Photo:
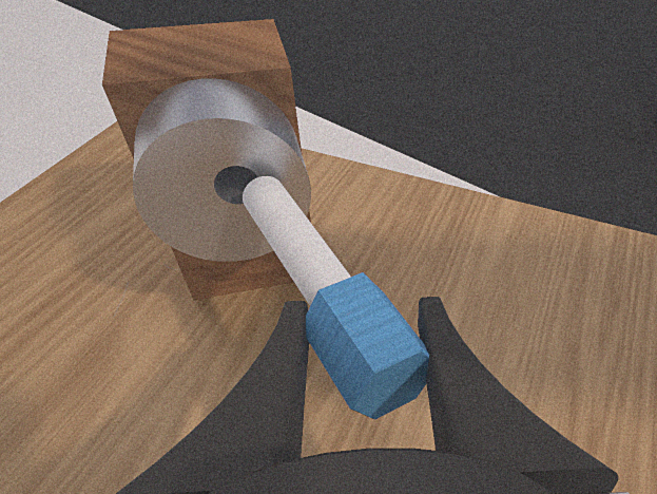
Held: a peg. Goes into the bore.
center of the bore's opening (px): (237, 185)
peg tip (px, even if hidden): (261, 192)
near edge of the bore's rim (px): (233, 165)
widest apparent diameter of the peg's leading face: 30 px
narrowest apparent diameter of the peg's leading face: 25 px
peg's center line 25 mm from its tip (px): (291, 235)
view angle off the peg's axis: 38 deg
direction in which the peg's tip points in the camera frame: [-0.52, -0.68, 0.52]
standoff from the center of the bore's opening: 2.7 mm
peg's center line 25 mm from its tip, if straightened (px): (271, 240)
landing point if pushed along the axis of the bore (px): (260, 187)
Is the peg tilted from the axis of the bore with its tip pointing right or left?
left
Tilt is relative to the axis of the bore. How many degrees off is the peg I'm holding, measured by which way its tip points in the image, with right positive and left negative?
-15°
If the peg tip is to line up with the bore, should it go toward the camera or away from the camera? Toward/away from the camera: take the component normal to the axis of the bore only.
toward
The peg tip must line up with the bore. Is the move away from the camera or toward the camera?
toward
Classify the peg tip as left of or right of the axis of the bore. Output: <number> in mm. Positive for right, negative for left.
7.1
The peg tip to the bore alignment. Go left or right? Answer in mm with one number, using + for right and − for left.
-7.1
